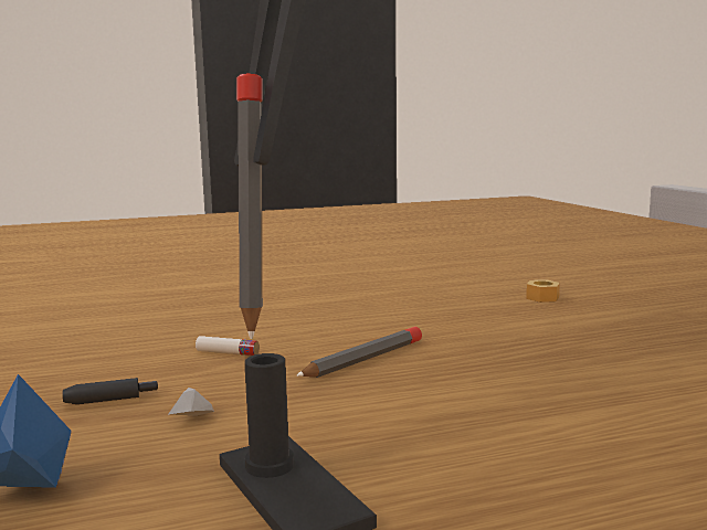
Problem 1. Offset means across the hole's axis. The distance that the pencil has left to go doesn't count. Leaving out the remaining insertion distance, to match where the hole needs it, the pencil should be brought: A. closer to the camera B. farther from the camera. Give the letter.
A
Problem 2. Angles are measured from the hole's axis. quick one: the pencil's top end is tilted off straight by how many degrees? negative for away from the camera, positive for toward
-10.3°
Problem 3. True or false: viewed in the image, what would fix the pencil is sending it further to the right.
True
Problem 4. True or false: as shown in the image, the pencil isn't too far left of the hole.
False
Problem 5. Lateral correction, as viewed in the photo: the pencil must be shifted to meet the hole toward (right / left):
Right
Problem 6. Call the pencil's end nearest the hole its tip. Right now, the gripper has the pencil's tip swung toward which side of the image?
Left
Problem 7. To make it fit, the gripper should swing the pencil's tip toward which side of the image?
Right
